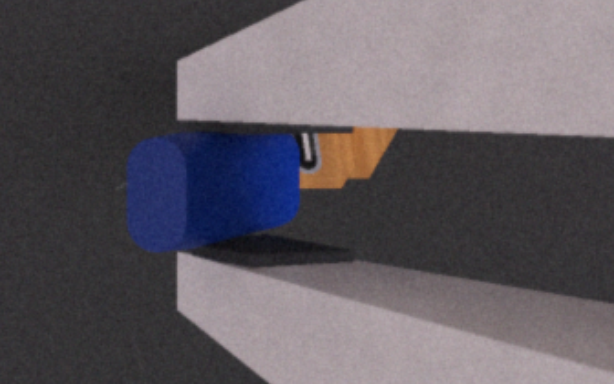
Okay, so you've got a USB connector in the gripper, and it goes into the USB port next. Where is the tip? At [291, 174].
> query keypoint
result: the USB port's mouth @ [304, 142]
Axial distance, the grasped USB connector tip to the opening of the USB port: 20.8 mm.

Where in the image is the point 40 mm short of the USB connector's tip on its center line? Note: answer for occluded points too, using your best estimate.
[172, 192]

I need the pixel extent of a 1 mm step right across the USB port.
6.5

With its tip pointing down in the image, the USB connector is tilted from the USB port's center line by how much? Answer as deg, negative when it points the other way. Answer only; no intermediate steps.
21

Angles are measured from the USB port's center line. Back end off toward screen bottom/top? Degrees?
Toward screen top, 21°

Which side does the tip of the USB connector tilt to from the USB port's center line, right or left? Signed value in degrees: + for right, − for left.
4

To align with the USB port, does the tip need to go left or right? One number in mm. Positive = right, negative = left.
-4.1

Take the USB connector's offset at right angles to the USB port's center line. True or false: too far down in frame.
False

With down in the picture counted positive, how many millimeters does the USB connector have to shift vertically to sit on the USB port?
5.1 mm

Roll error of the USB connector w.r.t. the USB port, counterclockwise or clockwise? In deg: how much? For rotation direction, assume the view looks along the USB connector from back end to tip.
Clockwise, 2°

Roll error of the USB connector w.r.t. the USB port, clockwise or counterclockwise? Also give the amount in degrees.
Clockwise, 2°

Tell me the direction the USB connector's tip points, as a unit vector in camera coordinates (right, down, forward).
[0.42, 0.00, 0.91]

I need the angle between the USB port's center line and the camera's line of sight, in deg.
29°

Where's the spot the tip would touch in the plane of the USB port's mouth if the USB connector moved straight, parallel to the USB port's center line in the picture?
[332, 115]
